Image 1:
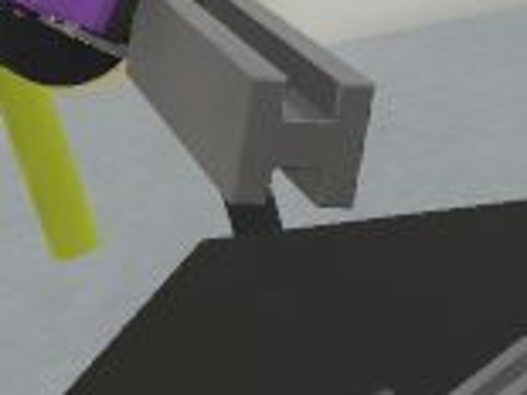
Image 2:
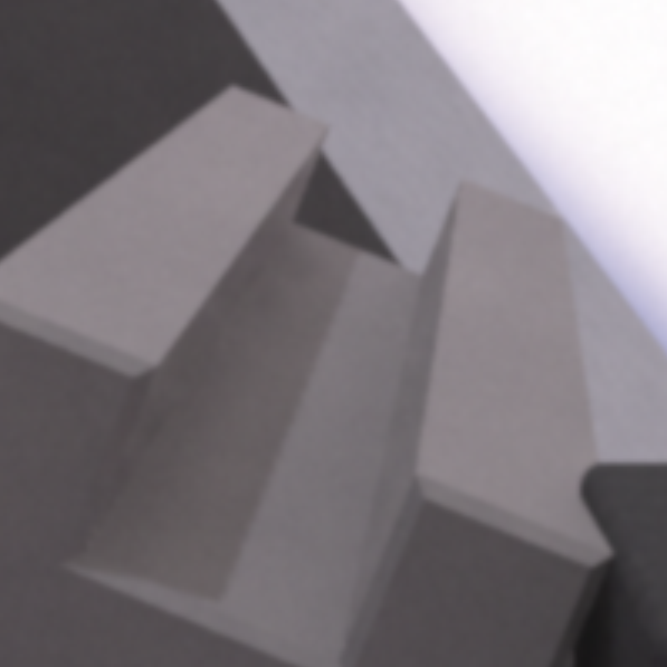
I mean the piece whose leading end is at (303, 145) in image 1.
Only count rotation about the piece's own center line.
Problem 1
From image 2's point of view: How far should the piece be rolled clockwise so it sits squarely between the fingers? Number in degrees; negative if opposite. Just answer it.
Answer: -21
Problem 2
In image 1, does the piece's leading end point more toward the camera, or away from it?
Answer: Toward
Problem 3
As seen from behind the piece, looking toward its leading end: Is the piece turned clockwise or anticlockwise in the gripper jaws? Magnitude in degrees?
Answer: Clockwise, 21 degrees
